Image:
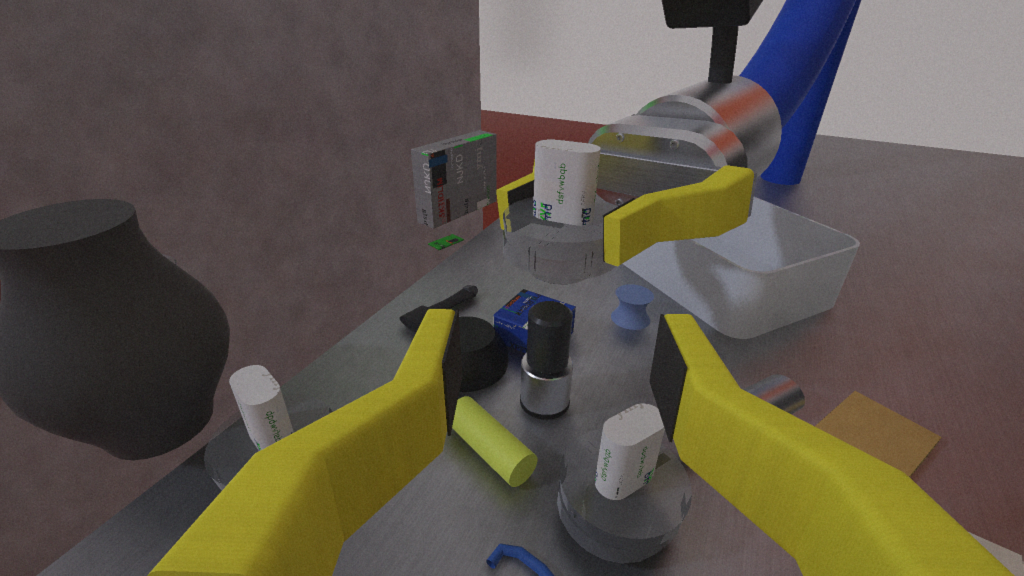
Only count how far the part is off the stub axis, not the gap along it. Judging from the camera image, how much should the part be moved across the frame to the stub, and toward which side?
3.1 mm toward the left
